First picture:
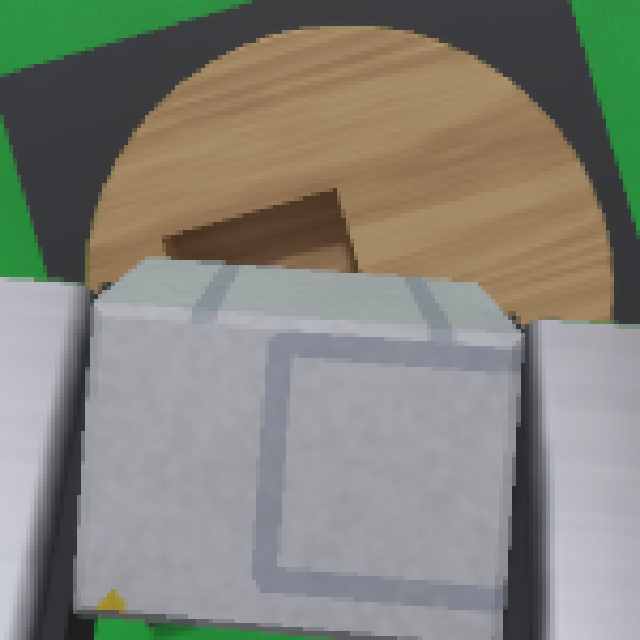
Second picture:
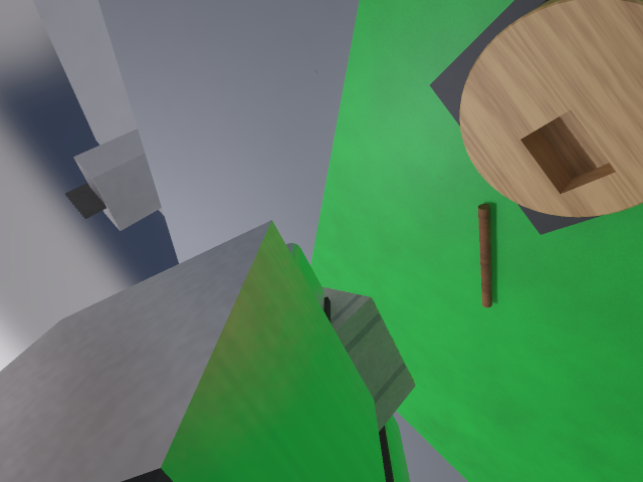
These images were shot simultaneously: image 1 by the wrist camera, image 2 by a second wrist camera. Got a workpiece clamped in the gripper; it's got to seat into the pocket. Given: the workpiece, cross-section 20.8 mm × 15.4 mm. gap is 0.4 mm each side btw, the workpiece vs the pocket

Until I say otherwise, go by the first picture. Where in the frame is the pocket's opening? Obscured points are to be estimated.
(267, 278)
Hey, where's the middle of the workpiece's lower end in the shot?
(302, 389)
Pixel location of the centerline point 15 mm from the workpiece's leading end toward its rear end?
(298, 438)
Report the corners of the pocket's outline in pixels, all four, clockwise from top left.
(161, 237), (336, 188), (374, 319), (199, 368)
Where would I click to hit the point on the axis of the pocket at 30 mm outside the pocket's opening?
(256, 311)
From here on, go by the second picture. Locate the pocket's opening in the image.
(565, 154)
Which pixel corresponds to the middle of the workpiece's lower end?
(366, 331)
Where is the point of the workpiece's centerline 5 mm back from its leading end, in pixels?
(349, 349)
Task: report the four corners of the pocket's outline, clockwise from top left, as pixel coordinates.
(520, 139), (570, 109), (616, 171), (560, 194)
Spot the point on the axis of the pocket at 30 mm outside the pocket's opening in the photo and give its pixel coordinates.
(520, 205)
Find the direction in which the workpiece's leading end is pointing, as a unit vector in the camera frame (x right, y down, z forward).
[0.70, -0.56, 0.45]
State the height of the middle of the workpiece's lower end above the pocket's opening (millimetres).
86.8
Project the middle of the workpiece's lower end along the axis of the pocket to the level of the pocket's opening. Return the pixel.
(550, 141)
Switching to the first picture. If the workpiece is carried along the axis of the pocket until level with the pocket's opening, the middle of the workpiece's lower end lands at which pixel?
(311, 257)
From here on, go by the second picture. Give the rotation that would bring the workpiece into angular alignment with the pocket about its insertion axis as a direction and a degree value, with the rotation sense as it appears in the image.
anticlockwise 20 deg
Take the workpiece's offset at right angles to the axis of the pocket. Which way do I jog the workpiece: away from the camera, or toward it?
away
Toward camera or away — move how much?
1.1 mm away from the camera.
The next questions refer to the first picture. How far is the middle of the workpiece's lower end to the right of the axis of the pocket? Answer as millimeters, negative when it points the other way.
5.2
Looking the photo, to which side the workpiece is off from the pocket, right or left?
Right
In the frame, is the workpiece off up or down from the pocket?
up
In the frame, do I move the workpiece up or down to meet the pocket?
down
